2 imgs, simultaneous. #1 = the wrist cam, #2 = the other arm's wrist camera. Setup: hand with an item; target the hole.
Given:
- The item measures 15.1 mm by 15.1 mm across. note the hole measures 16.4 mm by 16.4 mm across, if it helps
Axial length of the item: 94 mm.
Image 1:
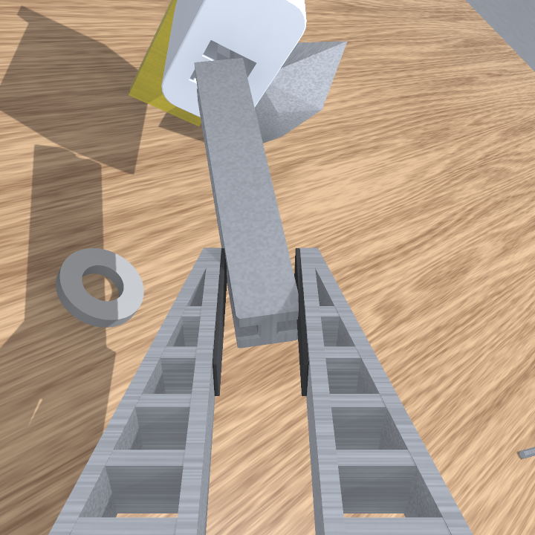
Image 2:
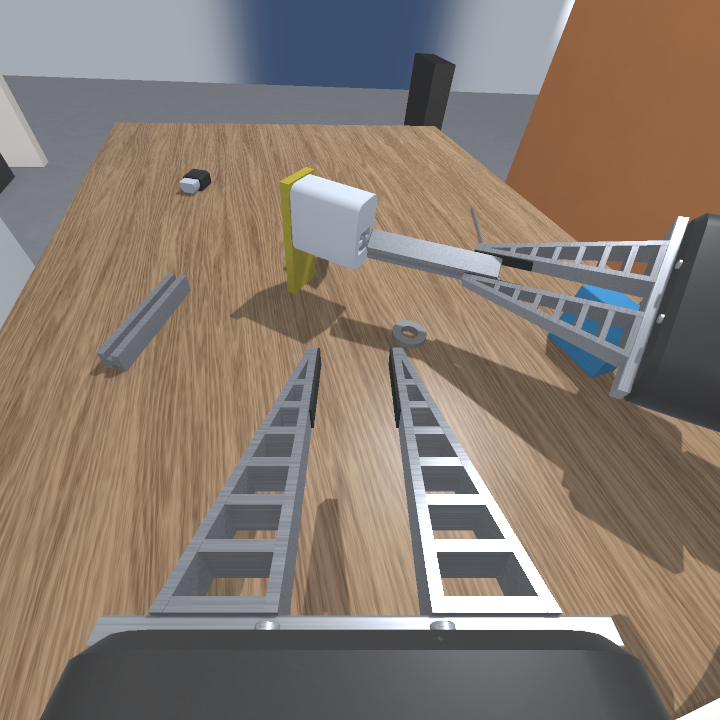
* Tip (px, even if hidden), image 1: (219, 78)
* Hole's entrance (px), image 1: (222, 71)
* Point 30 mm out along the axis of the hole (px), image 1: (218, 128)
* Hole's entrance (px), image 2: (364, 240)
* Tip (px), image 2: (369, 243)
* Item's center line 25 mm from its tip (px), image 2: (402, 251)
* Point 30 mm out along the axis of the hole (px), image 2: (401, 253)
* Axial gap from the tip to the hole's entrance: 4.8 mm
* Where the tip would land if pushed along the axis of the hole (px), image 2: (363, 241)
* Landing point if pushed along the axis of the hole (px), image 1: (220, 70)

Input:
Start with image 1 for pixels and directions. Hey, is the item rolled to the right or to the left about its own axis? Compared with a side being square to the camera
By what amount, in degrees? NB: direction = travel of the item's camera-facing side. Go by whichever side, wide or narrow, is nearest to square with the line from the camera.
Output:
7° right

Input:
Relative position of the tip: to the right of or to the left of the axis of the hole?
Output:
Left

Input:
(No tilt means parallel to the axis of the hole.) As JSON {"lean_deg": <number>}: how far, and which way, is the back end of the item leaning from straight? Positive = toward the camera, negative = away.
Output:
{"lean_deg": -4}

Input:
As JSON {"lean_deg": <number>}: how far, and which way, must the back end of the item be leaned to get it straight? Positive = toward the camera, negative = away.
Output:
{"lean_deg": 4}

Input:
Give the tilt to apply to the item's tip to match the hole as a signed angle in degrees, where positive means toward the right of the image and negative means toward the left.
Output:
+10°

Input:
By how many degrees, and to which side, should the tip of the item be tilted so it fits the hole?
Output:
10° to the right

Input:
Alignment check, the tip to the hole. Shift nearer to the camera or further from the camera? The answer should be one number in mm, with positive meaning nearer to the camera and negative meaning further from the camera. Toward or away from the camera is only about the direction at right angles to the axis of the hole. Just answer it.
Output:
-0.3

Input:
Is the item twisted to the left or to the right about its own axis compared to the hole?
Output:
Left

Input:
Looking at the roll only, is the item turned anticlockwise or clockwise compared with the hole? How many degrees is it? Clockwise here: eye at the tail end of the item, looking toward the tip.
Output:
29° anticlockwise

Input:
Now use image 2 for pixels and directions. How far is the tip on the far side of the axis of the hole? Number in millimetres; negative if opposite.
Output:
-0.7

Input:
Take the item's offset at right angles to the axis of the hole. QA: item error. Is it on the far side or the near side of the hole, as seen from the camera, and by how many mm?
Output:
Near side, 0.7 mm

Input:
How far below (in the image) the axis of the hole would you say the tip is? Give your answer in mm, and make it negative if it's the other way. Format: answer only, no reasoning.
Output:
0.5
